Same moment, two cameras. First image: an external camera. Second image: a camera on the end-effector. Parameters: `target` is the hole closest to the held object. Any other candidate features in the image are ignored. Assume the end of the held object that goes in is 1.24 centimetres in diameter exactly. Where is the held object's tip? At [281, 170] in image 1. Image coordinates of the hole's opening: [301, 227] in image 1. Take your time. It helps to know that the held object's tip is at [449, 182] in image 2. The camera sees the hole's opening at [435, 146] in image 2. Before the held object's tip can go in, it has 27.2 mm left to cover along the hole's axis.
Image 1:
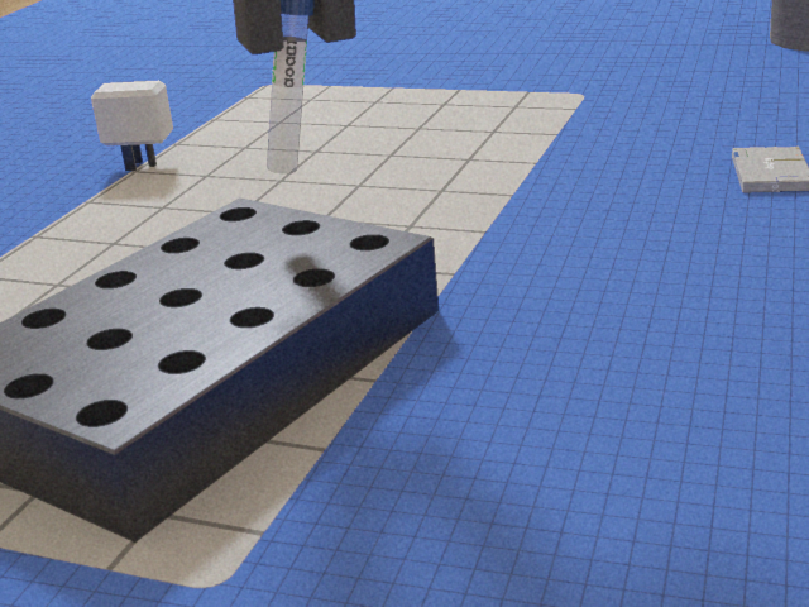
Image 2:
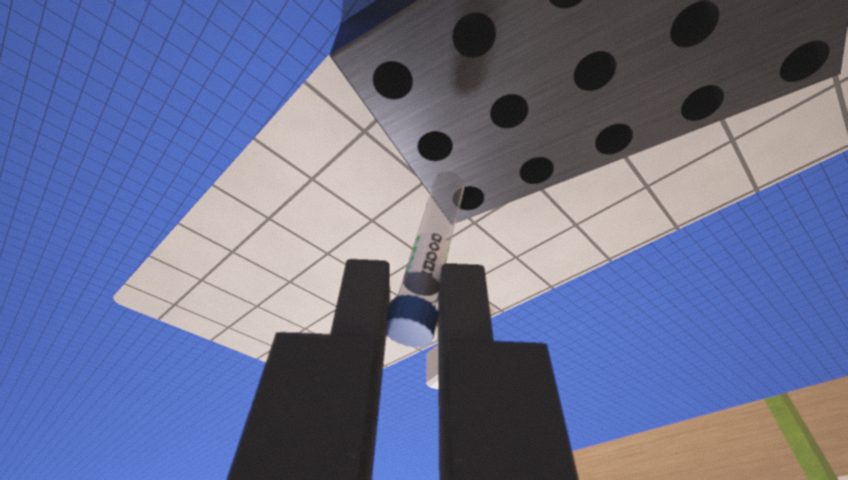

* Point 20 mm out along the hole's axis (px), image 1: [295, 182]
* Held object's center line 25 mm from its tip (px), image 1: [286, 108]
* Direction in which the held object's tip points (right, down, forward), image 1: [-0.11, 0.93, 0.36]
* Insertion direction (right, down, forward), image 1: [0.08, 0.89, 0.45]
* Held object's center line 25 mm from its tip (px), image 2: [437, 225]
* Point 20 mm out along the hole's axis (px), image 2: [435, 174]
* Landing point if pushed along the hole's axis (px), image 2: [447, 144]
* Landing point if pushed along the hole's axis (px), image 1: [290, 232]
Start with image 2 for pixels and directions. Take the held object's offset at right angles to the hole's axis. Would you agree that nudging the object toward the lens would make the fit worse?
Yes
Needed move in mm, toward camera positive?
-1.0 mm
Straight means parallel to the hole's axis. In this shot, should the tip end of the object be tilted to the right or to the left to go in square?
It should be tilted to the left.
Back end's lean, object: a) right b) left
b
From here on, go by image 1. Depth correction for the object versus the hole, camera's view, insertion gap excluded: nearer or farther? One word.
farther
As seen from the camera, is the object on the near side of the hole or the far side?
near
